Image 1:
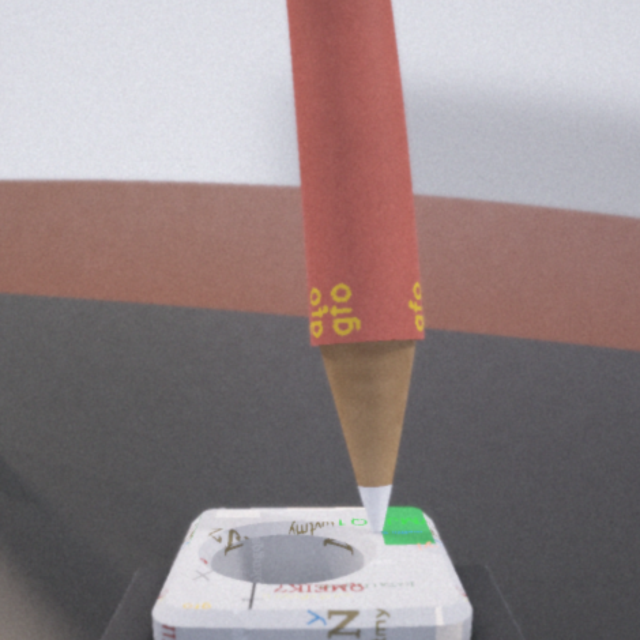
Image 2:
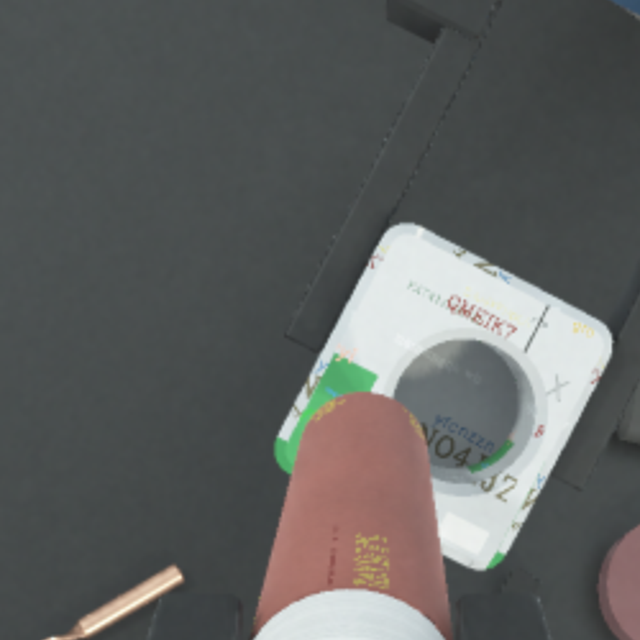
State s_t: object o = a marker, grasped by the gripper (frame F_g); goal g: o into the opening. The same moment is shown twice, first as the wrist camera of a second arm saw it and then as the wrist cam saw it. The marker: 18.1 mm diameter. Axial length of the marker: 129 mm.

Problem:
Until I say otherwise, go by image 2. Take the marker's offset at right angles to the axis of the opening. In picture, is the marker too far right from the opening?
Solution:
No
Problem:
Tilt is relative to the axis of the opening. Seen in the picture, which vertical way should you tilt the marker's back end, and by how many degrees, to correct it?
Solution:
Up, 7°
